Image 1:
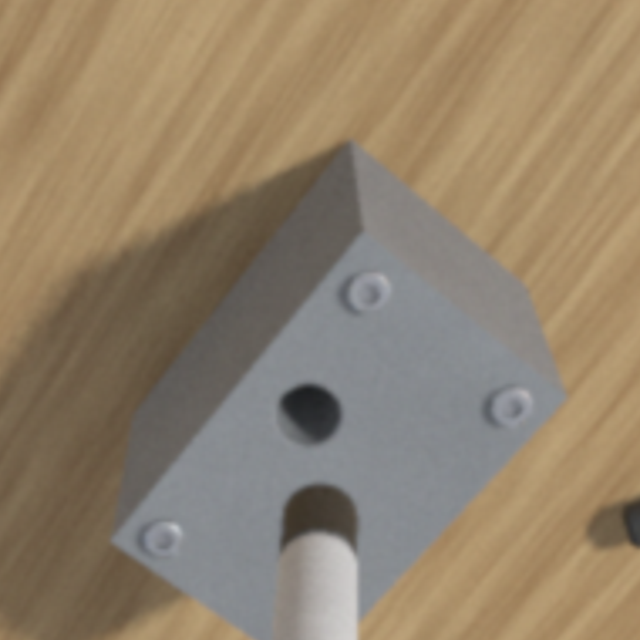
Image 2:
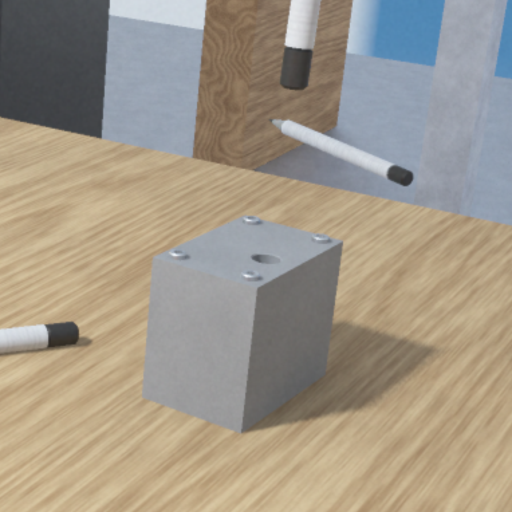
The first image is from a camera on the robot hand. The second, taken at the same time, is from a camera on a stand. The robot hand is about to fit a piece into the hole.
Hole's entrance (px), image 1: (307, 416)
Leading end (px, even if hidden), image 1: (320, 512)
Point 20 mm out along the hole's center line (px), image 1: (310, 476)
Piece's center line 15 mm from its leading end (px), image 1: (316, 585)
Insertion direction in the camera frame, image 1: [0.00, -0.56, 0.83]
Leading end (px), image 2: (293, 88)
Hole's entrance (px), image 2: (266, 258)
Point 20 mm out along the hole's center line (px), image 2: (273, 196)
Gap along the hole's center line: 56 mm
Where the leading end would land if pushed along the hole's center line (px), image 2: (271, 272)
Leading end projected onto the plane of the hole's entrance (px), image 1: (311, 332)
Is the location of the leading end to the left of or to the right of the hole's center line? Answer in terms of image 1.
Right
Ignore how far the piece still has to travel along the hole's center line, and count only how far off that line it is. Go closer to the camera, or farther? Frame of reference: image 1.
Farther.
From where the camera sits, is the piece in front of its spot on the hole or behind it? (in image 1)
in front
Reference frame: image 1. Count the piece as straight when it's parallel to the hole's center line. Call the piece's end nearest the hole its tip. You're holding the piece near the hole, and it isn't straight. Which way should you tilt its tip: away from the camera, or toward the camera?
away
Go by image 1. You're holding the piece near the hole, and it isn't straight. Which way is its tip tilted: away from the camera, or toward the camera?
toward
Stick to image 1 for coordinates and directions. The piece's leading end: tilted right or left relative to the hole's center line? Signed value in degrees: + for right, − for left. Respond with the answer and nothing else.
3
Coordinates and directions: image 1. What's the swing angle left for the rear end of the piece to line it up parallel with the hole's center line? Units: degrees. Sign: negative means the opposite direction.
-3
